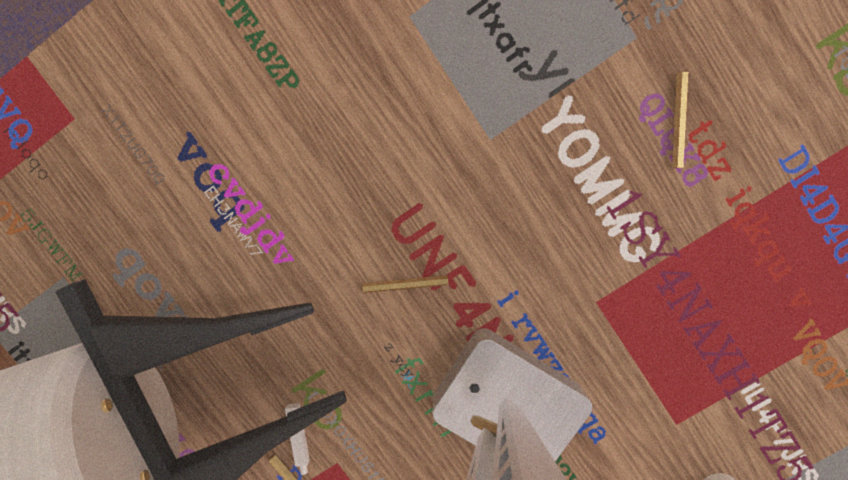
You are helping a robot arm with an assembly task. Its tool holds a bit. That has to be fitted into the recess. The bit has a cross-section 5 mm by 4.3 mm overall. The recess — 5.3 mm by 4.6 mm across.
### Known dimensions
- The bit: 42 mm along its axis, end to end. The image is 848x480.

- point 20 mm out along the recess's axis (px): (478, 412)
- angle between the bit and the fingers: 29°
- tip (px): (475, 420)
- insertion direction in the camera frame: [0.04, -0.14, 0.99]
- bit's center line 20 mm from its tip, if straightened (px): (479, 449)
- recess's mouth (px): (474, 388)
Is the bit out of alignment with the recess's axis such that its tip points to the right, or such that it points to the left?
left
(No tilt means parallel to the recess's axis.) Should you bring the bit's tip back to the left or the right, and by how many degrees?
The right, 19°
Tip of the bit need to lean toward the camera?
Yes
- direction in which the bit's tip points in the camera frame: [-0.22, 0.26, 0.94]
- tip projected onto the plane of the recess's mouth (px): (473, 407)
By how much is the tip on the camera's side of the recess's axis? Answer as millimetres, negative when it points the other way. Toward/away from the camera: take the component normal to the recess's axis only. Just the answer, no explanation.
-9
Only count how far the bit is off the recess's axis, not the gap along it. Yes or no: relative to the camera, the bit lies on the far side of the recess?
Yes
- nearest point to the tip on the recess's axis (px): (476, 401)
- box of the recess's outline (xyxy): [469, 384, 479, 393]
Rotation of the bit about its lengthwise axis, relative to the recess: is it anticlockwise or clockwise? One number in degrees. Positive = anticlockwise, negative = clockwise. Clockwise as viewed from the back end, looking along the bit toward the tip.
0
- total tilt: 28°
